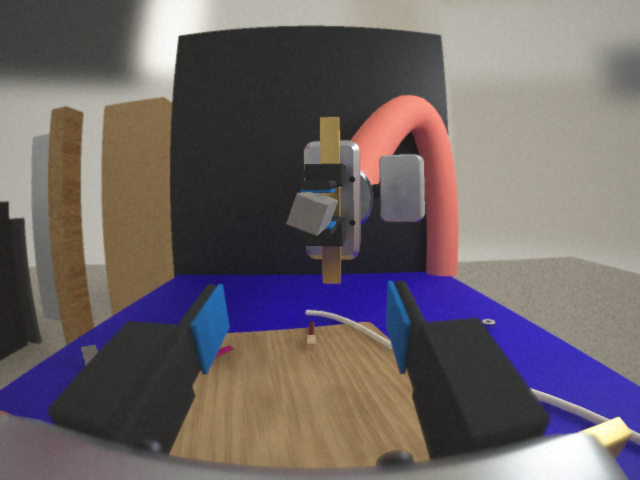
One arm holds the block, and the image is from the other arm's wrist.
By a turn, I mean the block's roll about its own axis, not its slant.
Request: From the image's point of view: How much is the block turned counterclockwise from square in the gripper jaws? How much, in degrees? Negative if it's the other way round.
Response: -20.5
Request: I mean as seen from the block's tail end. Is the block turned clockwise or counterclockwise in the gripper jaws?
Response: Counterclockwise
